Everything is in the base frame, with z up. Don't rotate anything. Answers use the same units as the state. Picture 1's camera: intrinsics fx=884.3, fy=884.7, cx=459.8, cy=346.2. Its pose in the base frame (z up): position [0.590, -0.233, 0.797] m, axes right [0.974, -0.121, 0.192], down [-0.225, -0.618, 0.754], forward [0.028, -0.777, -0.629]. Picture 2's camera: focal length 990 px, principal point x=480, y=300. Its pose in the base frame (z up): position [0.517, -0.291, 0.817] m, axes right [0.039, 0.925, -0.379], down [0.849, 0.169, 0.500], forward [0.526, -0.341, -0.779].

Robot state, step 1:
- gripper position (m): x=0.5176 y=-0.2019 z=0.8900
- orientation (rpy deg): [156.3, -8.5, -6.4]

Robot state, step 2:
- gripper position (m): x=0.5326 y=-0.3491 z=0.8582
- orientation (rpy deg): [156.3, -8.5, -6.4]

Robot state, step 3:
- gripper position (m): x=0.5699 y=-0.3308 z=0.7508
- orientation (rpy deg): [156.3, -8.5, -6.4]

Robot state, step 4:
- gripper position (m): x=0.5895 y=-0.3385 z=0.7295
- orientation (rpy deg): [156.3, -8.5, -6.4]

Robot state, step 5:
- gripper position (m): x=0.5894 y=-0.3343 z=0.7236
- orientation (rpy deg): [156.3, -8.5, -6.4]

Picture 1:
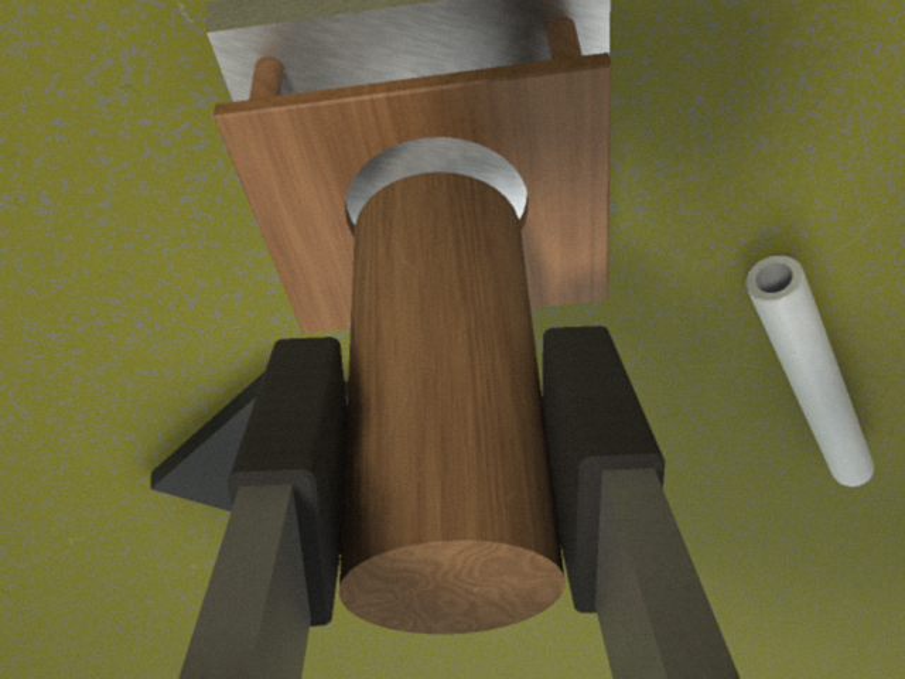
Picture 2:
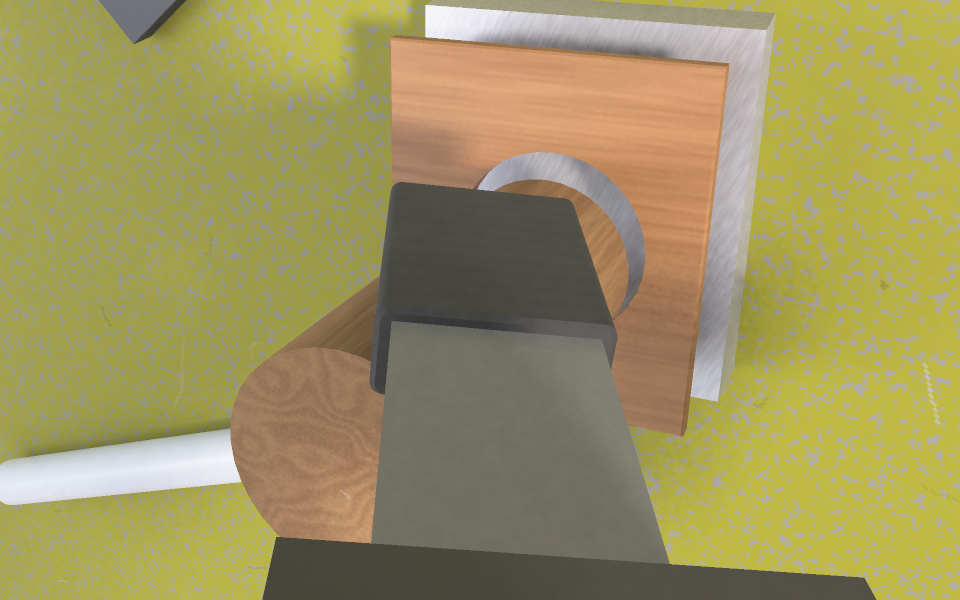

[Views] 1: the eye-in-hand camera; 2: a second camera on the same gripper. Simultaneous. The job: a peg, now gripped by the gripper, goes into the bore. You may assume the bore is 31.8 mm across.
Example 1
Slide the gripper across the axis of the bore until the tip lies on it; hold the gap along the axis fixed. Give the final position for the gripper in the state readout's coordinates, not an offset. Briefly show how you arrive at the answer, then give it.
Now at x=0.5894 y=-0.3343 z=0.7236
Move by x=-0.0001 y=-0.0014 z=0.0000
x: 0.5894 - 0.0001 = 0.5893
y: -0.3343 - 0.0014 = -0.3357
z: 0.7236 + 0.0000 = 0.7236
Final answer: x=0.5893 y=-0.3357 z=0.7236
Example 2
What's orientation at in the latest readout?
[156.3, -8.5, -6.4]
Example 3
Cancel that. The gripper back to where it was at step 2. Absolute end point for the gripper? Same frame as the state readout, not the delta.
x=0.5326 y=-0.3491 z=0.8582
